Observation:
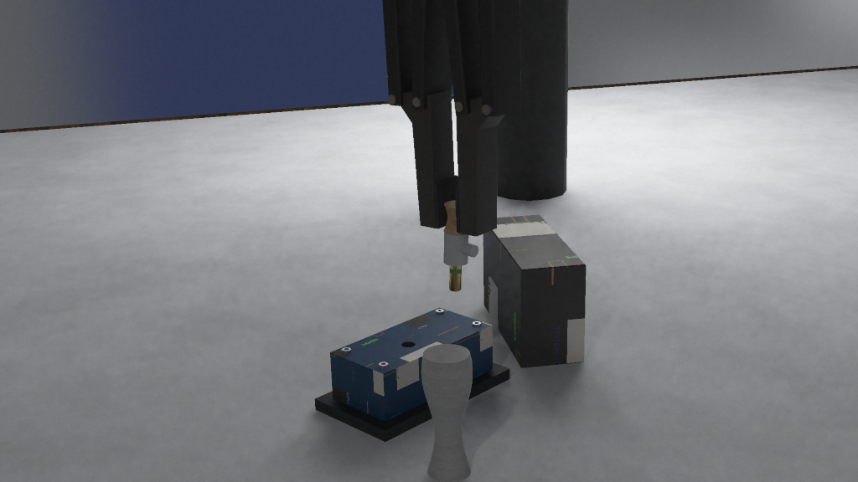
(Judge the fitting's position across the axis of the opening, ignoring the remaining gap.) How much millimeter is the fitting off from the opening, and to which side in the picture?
23.1 mm to the right
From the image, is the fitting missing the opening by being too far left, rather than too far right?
No
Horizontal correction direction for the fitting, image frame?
left
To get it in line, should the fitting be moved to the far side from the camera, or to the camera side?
To the camera side, 9.2 mm.
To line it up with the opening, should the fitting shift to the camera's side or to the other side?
the camera's side
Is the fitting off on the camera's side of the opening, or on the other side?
the other side
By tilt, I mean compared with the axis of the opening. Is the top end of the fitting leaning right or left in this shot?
Right.
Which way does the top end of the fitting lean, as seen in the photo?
Right
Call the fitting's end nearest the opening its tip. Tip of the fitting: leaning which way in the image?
Left
